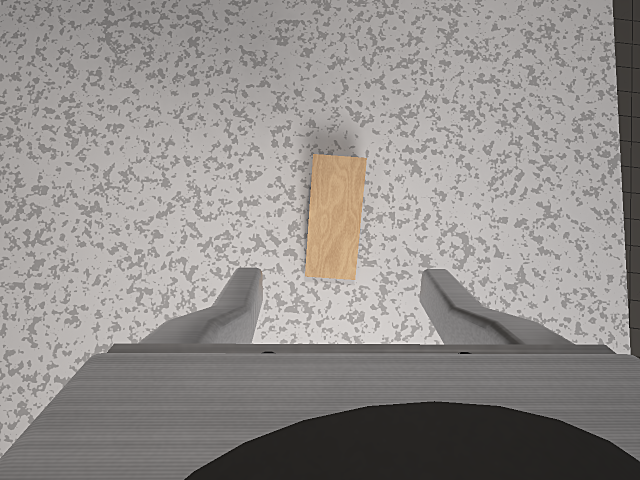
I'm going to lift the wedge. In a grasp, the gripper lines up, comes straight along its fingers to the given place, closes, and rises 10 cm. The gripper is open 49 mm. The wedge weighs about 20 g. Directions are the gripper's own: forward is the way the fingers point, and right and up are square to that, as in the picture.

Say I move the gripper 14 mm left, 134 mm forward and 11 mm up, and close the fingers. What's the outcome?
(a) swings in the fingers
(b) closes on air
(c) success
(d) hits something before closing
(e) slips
d

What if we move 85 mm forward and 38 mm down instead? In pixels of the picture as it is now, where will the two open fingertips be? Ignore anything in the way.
(282, 285) and (373, 285)

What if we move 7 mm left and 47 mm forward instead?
(259, 238) and (375, 239)
